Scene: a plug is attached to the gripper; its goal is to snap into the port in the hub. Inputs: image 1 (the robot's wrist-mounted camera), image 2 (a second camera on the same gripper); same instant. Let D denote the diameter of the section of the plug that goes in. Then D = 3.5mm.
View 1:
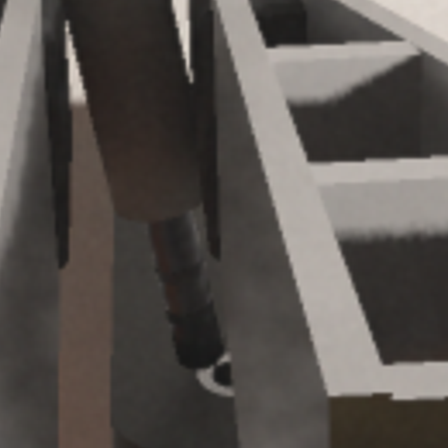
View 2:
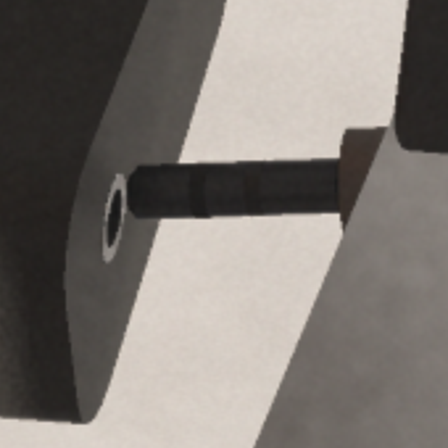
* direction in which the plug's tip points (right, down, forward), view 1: [0.20, 0.90, 0.39]

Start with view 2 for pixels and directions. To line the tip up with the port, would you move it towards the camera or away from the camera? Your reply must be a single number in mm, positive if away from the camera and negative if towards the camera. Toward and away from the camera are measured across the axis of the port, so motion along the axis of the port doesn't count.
2

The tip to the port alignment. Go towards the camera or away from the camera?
away
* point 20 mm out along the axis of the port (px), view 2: (418, 243)
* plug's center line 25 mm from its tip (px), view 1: (129, 54)
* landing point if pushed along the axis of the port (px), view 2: (111, 190)
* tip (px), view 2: (132, 192)

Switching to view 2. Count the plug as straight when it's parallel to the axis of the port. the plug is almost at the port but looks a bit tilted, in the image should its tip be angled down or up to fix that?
its tip should be angled up.

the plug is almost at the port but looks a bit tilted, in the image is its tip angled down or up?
its tip is angled down.

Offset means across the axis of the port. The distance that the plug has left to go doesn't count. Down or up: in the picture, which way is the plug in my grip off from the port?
up

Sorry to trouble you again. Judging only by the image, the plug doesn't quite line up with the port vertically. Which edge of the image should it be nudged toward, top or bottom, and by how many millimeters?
Bottom, 2 mm
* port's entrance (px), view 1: (236, 374)
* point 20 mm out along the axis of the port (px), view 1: (230, 129)
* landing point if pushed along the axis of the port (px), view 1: (203, 376)
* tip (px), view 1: (202, 361)
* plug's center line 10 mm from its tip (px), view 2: (286, 187)

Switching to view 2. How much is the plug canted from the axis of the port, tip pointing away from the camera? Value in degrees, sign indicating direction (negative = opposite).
7

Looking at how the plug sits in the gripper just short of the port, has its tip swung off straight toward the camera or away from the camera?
Its tip has swung 7° away from the camera.
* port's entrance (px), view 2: (113, 217)
